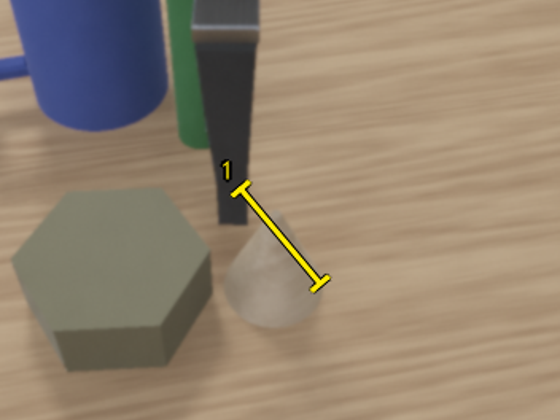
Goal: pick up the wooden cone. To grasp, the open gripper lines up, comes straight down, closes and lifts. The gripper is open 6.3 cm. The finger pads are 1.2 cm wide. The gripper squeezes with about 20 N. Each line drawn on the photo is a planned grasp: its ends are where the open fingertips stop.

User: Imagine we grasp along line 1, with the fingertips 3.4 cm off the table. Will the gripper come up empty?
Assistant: No
